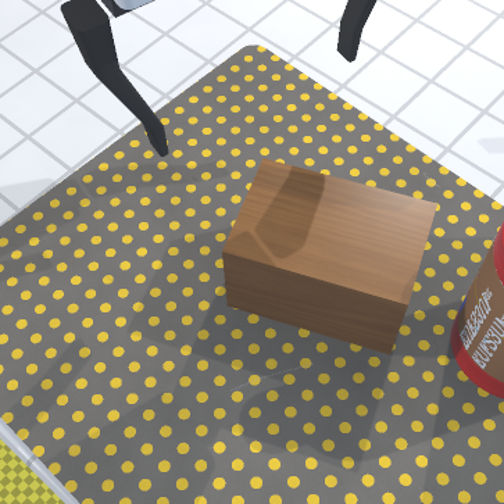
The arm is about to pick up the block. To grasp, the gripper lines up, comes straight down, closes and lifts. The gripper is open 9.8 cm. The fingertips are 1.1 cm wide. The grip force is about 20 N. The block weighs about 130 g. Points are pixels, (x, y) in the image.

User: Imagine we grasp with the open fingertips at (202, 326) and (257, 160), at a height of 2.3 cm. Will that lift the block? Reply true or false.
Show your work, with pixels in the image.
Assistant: Way in: clear.
The fingers overlap it by 2.5 cm from their tips.
They meet a corner or a slope.
That's too steep for friction to hold.
Answer: false
